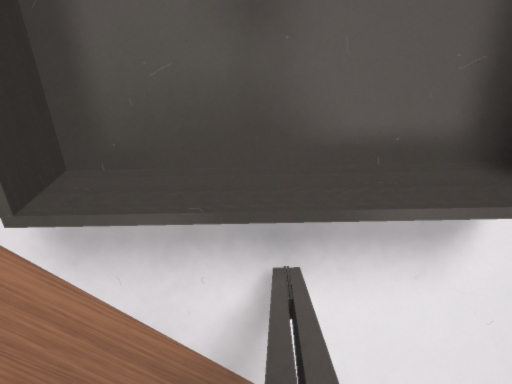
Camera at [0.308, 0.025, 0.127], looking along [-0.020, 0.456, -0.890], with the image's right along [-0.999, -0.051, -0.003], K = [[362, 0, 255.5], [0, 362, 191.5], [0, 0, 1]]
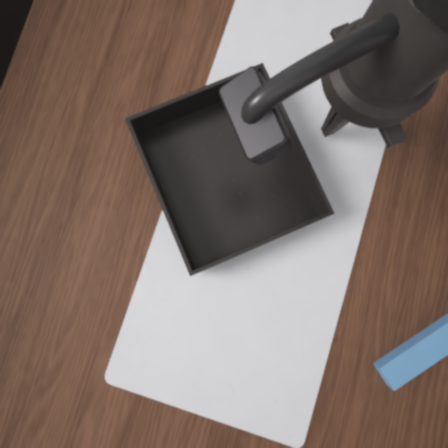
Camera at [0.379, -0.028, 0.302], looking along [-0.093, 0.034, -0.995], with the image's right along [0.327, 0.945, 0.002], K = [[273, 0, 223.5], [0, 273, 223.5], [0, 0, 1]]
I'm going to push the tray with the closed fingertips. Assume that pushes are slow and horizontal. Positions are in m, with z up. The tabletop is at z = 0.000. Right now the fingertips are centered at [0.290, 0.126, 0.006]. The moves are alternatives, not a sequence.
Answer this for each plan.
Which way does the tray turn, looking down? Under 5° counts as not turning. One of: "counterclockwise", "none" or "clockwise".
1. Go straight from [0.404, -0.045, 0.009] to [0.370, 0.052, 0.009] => counterclockwise
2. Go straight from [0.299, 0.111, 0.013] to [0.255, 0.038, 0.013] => counterclockwise
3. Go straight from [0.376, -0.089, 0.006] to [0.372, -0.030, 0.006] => counterclockwise
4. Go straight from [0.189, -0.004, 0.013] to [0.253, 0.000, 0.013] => none
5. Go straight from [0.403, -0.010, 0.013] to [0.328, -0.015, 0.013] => clockwise
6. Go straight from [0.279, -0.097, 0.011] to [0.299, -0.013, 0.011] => none
